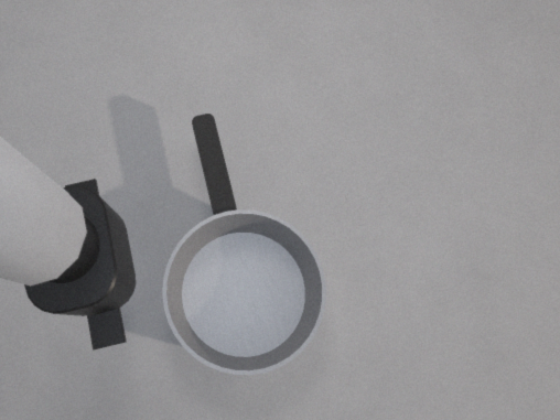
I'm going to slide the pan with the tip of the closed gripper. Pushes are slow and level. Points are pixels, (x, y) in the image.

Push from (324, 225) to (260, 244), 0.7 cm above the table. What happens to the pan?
It slides, and turns counterclockwise by about 10° (seen from above).
